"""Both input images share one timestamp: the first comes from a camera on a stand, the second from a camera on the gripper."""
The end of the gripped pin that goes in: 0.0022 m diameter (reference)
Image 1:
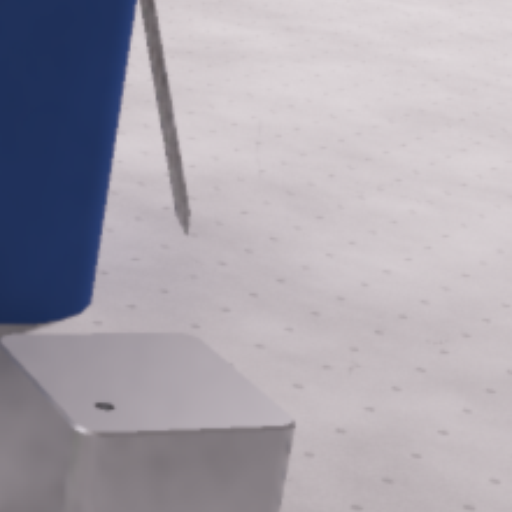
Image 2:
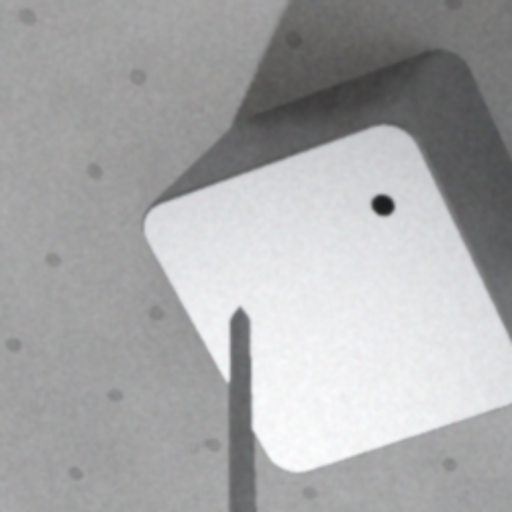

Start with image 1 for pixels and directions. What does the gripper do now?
Swing the gripped pin's rear end 18° right, pivoting on its tip. Move the gripped pin 0.80 cm left and 0.11 cm to the near side. Then slide it straight in.
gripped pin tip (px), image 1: (186, 235)
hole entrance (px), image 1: (104, 406)
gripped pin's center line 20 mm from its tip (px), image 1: (164, 101)
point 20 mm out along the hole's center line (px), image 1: (124, 278)
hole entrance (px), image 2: (383, 205)
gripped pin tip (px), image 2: (239, 306)
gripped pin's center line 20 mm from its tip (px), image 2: (241, 409)
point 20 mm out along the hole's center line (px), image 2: (338, 274)
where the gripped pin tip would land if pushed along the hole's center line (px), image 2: (315, 206)
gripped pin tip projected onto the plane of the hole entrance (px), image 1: (158, 411)

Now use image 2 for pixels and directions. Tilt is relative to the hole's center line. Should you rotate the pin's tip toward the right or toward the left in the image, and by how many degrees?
Toward the right, 18°

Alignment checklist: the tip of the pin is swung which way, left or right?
left
